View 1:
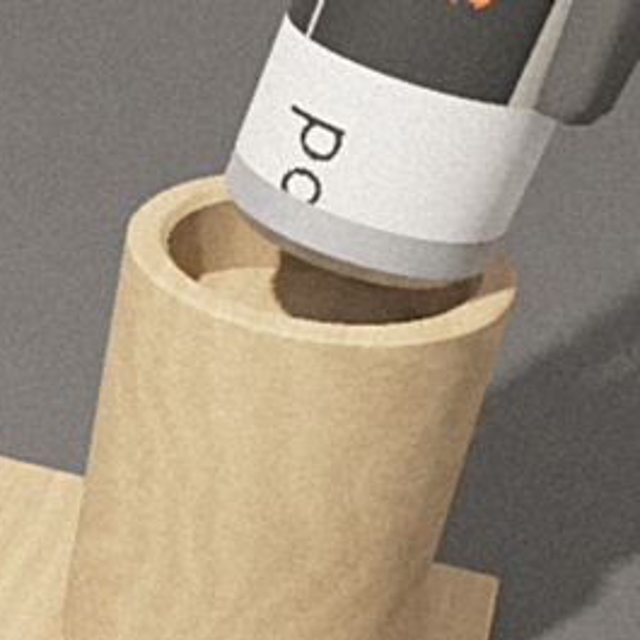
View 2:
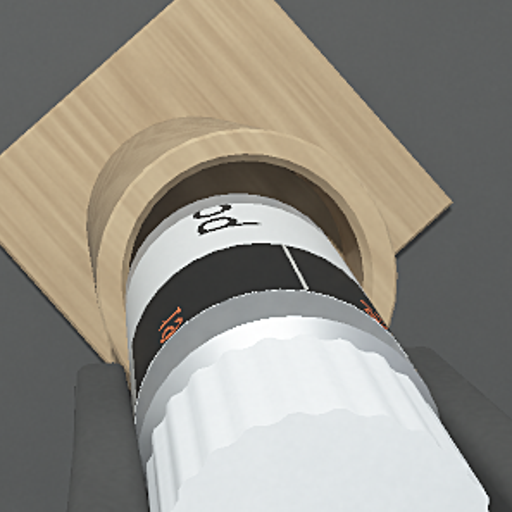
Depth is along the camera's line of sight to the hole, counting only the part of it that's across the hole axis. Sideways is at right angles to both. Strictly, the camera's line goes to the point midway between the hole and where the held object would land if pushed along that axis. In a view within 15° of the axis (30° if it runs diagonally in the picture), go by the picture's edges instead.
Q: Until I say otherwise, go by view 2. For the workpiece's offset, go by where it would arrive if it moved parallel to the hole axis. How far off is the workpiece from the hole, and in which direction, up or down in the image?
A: 1.1 mm down
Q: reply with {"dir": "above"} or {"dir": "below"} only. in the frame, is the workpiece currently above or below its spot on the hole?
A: {"dir": "below"}
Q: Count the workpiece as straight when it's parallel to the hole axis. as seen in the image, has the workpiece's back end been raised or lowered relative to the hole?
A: it's been lowered.
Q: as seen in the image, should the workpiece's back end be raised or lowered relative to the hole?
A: it should be raised.
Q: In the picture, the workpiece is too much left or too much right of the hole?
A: Too much left
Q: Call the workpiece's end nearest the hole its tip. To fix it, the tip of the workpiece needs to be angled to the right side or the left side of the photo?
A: It needs to be angled to the left side.
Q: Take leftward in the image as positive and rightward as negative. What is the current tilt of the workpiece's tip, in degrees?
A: -2°
